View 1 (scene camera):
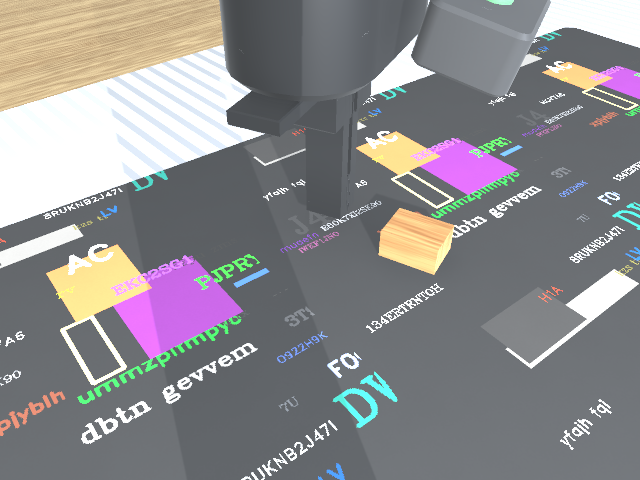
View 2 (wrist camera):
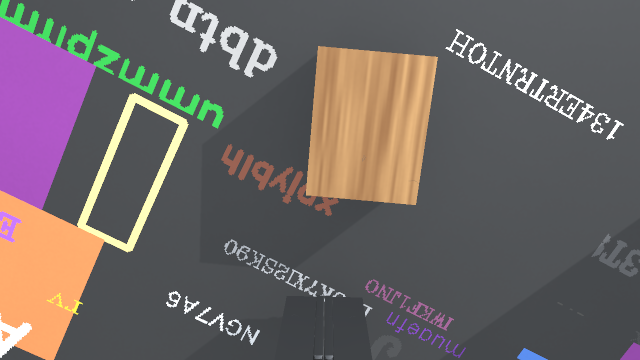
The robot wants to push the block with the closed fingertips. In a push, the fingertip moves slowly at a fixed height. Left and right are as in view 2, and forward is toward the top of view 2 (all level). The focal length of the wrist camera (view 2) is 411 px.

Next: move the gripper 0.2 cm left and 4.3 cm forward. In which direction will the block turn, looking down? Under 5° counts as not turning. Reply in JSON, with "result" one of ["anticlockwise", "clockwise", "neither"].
{"result": "clockwise"}

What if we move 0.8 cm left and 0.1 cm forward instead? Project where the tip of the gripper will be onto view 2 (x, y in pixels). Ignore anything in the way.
(287, 327)

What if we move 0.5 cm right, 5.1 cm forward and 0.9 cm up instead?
(350, 104)

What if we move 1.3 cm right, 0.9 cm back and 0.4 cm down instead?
(380, 356)

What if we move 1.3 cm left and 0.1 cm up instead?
(263, 331)
